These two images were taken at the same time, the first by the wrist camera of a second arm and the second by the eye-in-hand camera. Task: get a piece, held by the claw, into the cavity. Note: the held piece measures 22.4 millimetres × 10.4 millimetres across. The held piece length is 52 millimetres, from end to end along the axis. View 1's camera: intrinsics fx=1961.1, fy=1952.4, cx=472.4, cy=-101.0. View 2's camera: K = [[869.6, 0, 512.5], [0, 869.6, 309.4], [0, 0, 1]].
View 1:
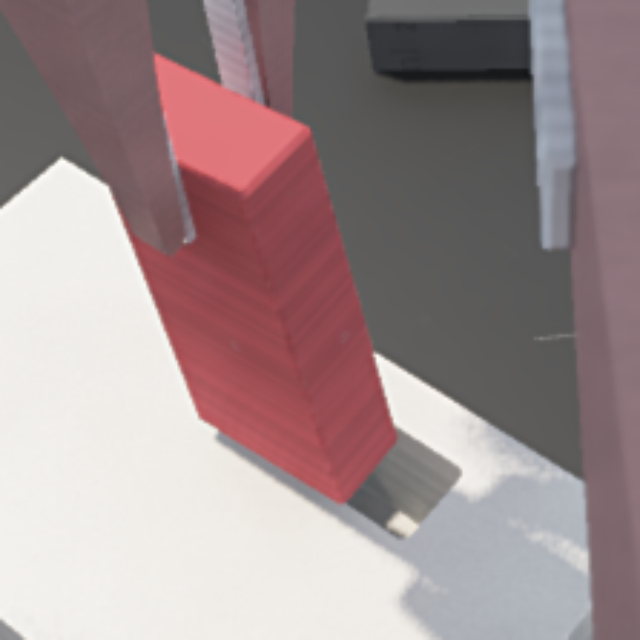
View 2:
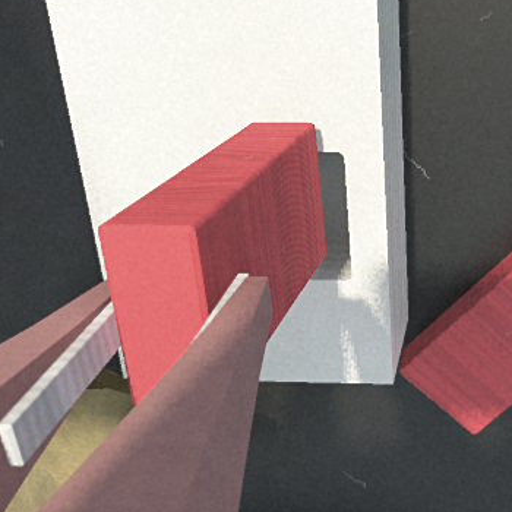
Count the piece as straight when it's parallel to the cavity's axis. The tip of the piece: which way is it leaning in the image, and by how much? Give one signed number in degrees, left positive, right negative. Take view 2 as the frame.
-2.1°
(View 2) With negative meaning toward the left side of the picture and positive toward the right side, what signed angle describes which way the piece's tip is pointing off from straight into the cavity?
+2.1°
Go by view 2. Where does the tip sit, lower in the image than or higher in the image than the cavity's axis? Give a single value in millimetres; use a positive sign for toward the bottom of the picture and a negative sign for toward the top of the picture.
-6
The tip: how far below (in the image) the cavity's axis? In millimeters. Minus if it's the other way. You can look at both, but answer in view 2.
-6
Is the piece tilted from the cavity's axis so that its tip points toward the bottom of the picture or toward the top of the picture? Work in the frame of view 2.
Down
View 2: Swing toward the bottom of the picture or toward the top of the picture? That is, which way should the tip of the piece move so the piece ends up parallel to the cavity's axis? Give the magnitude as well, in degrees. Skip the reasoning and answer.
2.9° up
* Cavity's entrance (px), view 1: (357, 454)
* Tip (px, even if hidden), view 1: (297, 429)
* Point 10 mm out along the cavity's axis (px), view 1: (347, 402)
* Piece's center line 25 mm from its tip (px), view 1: (251, 292)
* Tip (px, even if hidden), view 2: (290, 190)
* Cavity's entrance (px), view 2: (315, 218)
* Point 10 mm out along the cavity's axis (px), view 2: (302, 240)
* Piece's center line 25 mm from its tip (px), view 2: (240, 241)
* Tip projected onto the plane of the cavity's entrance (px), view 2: (295, 183)
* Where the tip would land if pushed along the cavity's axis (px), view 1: (301, 446)
